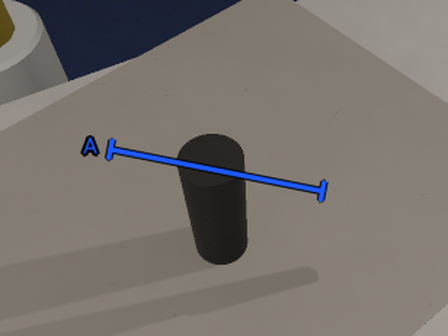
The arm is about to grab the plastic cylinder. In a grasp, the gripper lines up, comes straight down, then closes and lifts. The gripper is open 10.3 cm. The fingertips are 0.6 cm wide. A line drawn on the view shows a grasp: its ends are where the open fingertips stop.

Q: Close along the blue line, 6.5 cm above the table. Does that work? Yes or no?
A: Yes
